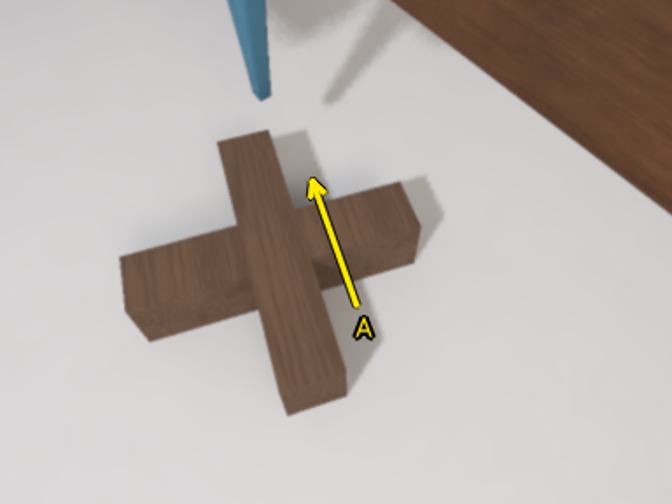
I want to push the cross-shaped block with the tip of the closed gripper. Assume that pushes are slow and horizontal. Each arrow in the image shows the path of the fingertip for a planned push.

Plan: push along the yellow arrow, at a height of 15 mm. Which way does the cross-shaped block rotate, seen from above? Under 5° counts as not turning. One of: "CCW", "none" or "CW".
CCW
